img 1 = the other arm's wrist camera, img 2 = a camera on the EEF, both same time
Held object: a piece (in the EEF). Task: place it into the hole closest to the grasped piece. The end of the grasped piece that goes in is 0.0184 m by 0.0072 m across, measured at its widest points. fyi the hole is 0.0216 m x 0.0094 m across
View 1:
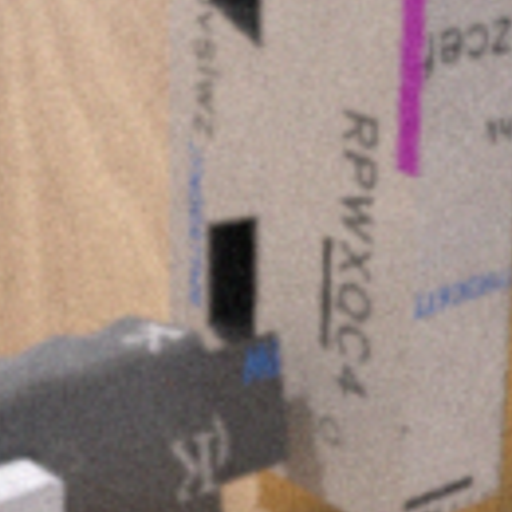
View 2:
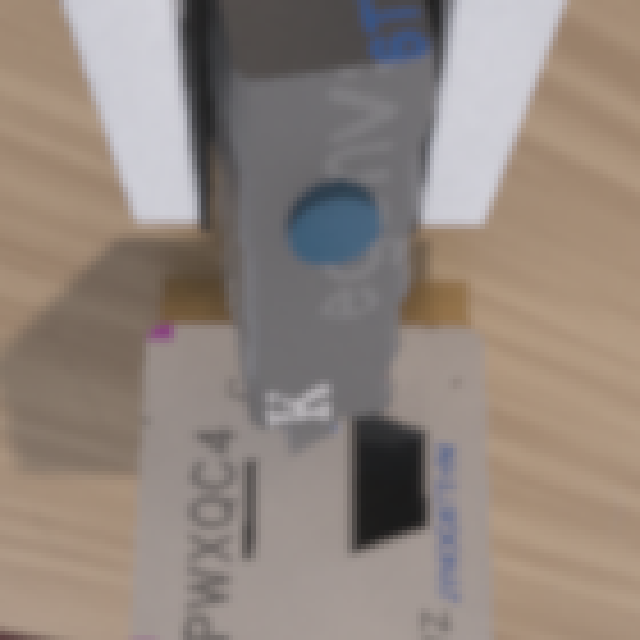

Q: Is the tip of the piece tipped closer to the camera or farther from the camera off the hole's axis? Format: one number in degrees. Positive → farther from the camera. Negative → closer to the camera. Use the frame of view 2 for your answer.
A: 0
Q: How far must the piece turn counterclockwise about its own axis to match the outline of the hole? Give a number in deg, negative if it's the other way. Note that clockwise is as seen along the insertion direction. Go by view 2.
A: -10
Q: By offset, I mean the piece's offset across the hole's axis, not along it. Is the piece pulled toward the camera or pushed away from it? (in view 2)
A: pushed
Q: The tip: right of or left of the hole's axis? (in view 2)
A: Left
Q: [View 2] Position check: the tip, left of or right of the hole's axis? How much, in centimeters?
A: Left, 1.28 cm
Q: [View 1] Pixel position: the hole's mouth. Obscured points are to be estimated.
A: [231, 286]
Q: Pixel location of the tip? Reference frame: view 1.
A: [268, 390]
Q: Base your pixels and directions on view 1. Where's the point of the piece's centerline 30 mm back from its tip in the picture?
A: [85, 451]
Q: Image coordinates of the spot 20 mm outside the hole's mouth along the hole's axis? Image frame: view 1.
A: [114, 319]
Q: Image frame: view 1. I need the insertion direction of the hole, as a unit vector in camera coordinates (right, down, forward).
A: [0.77, -0.21, 0.61]
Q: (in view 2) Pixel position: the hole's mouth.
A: [388, 478]
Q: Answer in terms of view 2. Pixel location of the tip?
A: [305, 398]
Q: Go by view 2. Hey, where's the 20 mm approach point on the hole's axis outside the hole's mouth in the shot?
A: [400, 401]
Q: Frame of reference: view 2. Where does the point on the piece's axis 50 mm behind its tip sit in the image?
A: [309, 128]
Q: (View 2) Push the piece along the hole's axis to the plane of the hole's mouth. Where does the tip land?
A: [305, 410]
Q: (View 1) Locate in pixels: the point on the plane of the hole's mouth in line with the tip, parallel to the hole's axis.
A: [286, 384]
